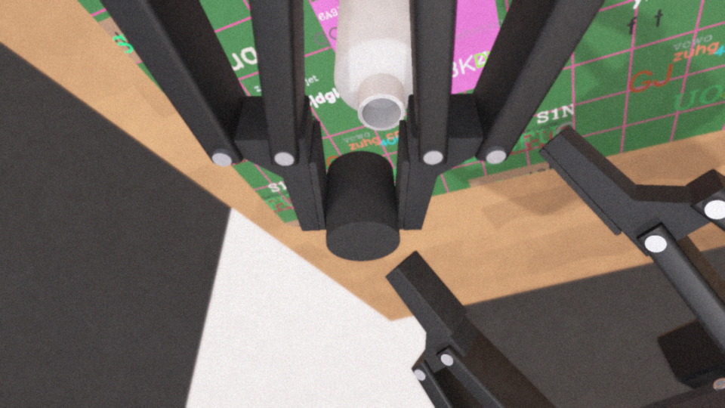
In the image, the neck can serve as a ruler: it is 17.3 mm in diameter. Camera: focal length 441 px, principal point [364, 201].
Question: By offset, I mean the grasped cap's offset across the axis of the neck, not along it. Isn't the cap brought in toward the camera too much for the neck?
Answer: No

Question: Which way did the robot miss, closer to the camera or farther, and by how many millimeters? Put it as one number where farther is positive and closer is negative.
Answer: +2.3 mm

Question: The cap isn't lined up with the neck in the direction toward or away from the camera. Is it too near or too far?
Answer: Too far

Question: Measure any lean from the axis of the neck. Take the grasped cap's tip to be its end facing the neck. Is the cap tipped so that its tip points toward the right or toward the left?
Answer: Its tip points toward the left.

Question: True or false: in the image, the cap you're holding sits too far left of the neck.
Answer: True

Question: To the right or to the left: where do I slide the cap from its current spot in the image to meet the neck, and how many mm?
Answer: To the right, 7.6 mm

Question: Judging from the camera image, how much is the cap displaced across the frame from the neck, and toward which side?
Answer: 7.6 mm toward the left
